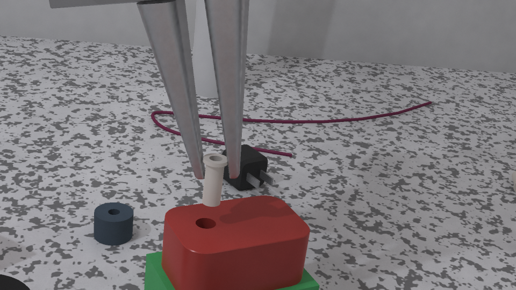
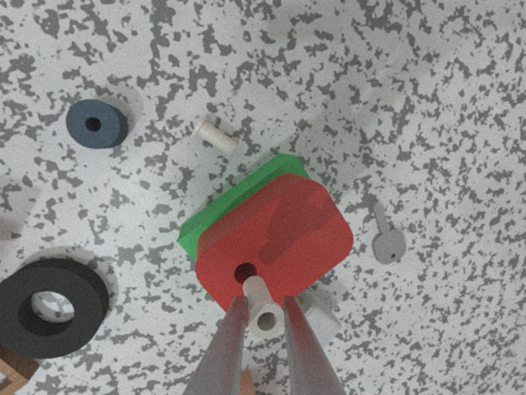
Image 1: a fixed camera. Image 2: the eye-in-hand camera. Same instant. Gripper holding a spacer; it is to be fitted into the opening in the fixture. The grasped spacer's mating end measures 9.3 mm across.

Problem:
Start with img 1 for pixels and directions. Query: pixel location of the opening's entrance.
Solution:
(205, 223)
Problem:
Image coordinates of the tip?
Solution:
(211, 202)
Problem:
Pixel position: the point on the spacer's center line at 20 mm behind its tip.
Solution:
(215, 166)
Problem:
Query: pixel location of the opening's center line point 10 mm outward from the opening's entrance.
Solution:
(207, 206)
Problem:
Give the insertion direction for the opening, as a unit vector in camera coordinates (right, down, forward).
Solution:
[-0.12, 0.91, 0.40]
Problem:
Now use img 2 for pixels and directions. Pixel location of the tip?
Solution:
(254, 286)
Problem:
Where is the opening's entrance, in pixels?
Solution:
(245, 273)
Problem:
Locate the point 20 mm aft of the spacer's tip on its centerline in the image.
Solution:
(264, 313)
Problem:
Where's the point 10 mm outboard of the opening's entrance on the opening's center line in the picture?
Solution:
(249, 284)
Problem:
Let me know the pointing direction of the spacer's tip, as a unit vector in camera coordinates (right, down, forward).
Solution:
[-0.21, -0.16, 0.96]
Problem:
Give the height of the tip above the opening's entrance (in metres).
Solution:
0.013 m
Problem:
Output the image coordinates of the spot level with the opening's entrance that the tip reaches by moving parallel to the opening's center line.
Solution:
(249, 272)
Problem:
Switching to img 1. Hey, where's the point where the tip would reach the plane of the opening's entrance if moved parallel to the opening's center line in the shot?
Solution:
(208, 223)
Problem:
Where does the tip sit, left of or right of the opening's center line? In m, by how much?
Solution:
right, 0.002 m
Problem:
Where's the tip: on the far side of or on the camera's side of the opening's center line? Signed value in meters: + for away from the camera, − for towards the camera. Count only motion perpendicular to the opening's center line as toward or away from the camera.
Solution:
0.000
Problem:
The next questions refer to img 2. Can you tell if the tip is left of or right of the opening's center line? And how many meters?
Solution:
right, 0.002 m
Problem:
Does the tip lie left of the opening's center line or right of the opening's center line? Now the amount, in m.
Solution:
right, 0.002 m
